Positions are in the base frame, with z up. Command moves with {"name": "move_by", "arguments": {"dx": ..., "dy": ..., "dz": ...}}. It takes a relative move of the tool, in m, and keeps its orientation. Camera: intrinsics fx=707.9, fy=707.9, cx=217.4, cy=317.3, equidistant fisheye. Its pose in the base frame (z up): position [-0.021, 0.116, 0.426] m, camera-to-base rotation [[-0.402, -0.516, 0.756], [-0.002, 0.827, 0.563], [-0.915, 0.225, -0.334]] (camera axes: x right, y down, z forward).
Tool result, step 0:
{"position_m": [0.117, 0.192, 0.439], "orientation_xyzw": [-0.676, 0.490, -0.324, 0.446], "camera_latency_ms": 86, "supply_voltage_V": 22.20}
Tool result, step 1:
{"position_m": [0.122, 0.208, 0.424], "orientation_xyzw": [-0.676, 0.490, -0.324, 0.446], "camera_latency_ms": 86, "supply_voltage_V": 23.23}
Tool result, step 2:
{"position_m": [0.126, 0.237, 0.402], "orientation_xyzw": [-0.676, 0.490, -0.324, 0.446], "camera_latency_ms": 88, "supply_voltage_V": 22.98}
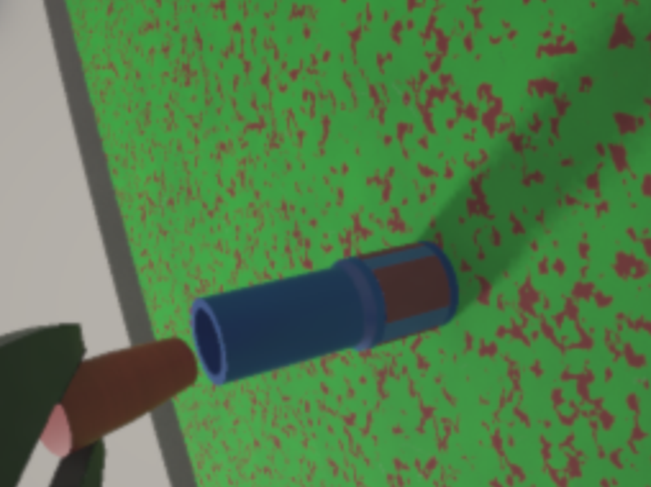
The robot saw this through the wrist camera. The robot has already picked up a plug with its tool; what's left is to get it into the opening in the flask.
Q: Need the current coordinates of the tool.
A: [0.126, 0.237, 0.402]
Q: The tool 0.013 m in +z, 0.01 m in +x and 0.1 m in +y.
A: {"name": "move_by", "arguments": {"dx": 0.010, "dy": 0.100, "dz": 0.013}}
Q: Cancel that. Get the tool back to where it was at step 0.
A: {"name": "move_by", "arguments": {"dx": -0.009, "dy": -0.045, "dz": 0.037}}
